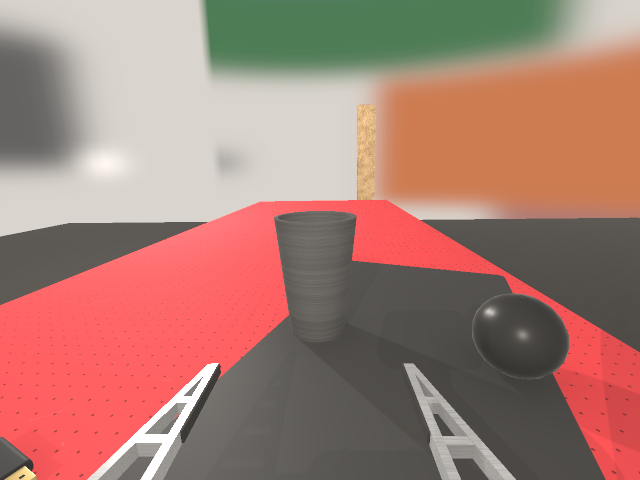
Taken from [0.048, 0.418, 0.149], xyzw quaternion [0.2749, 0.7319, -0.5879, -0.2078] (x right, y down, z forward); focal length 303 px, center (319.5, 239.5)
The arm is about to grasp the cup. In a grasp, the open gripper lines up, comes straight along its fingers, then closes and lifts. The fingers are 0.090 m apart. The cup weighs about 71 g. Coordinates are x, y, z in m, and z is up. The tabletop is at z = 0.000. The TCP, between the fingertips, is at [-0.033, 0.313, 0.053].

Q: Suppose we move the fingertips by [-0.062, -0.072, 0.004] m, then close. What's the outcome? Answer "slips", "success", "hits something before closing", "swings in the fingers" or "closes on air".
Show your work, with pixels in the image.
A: Open fingertips: [258, 289] and [370, 288]
Their height above the table: 0.057 m
Way in: clear.
Between the pads: nothing. They close 0.009 m short of it.
Answer: closes on air
